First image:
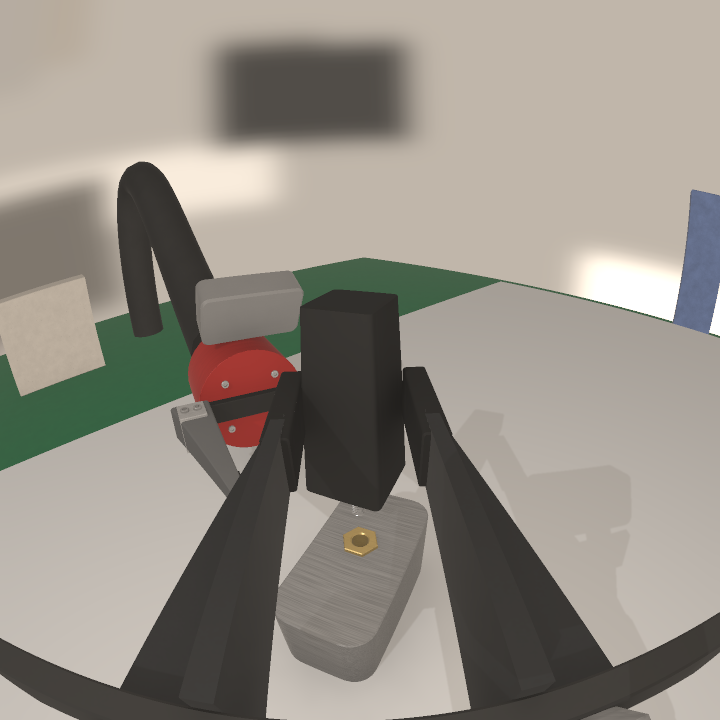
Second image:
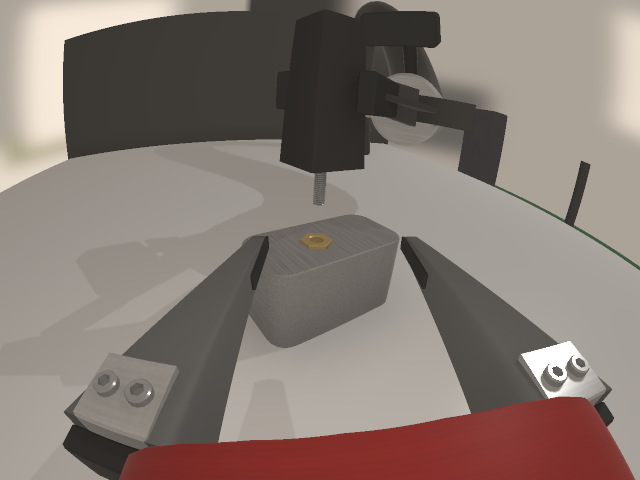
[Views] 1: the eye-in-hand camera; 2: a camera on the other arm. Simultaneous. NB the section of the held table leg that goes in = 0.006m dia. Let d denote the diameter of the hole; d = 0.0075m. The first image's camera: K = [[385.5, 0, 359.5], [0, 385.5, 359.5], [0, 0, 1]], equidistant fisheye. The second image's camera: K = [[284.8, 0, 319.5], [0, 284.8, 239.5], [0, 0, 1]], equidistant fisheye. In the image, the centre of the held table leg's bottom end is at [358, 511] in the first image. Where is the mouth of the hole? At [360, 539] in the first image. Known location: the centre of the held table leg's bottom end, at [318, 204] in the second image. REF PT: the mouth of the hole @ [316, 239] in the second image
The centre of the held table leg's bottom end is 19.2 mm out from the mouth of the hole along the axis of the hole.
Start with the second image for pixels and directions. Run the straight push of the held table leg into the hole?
Yes. It's lined up and straight, so guide it straight in.
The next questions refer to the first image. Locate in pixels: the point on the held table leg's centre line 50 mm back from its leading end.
[354, 410]
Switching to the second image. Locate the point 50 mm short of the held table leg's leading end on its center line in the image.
[325, 100]
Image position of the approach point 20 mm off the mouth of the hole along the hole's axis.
[318, 202]
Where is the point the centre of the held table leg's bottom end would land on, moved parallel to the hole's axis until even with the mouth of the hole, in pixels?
[316, 239]
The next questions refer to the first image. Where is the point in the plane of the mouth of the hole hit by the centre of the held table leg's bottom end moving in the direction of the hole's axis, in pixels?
[360, 539]
